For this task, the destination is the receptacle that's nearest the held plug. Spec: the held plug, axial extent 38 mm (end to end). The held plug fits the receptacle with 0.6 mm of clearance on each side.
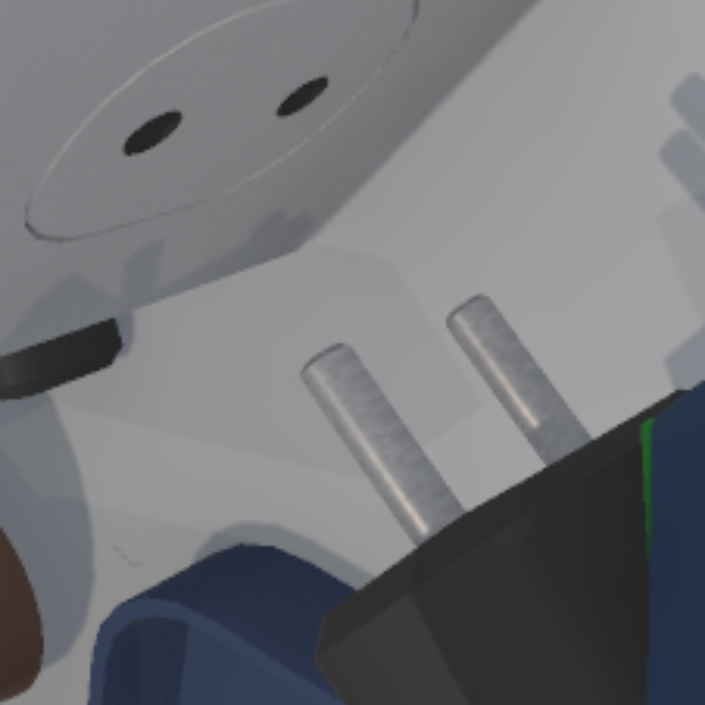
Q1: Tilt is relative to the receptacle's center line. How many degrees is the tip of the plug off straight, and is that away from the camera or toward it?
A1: 2°, away from the camera
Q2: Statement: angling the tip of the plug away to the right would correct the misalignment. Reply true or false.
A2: false
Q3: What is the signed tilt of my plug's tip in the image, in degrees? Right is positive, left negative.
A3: 2°
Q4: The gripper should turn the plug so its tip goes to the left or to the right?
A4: So the tip goes to the left.
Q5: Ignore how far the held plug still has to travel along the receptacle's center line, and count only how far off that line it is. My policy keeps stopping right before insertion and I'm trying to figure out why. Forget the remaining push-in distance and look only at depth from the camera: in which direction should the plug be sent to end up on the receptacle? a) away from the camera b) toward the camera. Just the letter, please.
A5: a
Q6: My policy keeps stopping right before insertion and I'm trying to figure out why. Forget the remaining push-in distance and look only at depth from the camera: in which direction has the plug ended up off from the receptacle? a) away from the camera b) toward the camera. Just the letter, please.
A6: b
